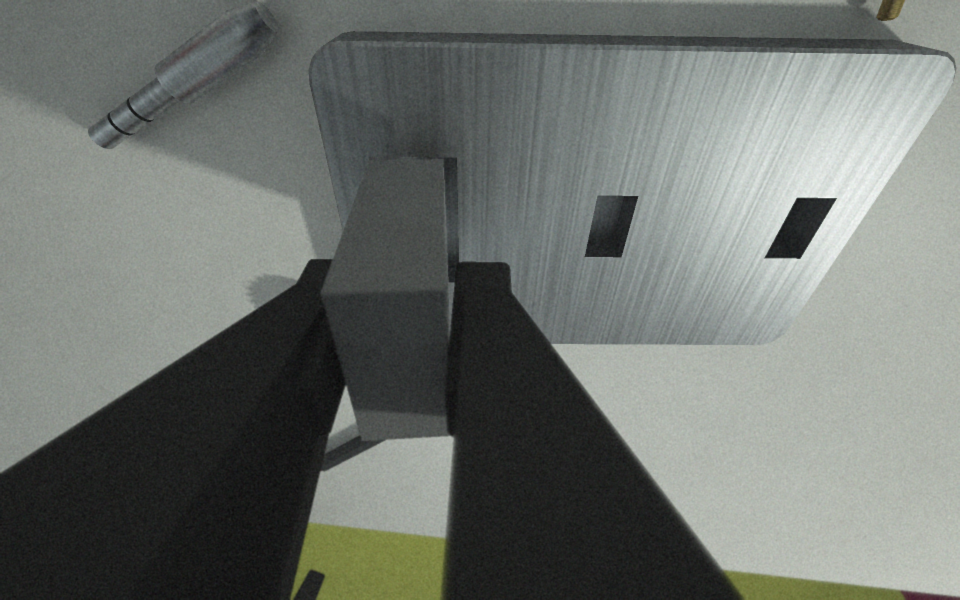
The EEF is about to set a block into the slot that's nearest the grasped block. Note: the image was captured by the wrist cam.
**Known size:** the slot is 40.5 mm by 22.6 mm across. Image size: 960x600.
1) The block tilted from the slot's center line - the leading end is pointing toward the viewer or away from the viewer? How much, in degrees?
3° away
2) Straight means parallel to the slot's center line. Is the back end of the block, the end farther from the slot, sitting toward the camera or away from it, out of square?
Toward the camera
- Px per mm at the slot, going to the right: 3.5
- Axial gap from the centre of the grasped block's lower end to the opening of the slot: 11.5 mm
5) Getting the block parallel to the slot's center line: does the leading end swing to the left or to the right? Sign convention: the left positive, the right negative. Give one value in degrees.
-3
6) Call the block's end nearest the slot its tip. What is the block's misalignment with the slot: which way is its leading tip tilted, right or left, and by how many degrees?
Left, 3 degrees
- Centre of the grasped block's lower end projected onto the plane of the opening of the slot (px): (417, 205)
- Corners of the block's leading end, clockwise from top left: (368, 159), (443, 158), (448, 281), (387, 283)
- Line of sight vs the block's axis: 29°
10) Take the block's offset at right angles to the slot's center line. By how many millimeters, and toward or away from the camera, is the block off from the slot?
6.4 mm toward the camera.
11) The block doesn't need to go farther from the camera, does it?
Yes, it does.
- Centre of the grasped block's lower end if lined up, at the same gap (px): (414, 248)
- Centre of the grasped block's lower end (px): (412, 226)
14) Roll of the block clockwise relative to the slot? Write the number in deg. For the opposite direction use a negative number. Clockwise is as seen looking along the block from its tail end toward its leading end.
0
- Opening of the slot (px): (419, 226)
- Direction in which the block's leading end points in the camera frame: [-0.07, -0.62, 0.78]
